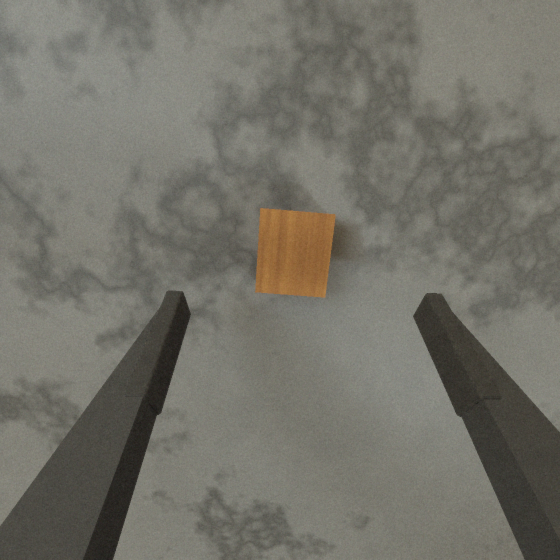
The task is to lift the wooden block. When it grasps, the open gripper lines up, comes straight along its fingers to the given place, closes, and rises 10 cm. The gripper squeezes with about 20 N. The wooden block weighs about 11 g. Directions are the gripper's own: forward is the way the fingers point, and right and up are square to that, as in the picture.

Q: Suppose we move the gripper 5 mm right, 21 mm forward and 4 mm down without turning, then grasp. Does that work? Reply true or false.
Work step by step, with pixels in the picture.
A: Open fingertips: (212, 272) and (409, 274)
Their height above the table: 9 mm
Way in: clear.
The fingers overlap it by 12 mm from their tips.
Width at the pads: 30 mm
Once gripped, the pads press on it head-on.
Weight: about 11 g
Center of mass: (292, 251)
The pads can hold that.
Answer: true

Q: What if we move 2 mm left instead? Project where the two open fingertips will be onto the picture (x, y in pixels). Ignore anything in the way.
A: (181, 302) and (412, 304)
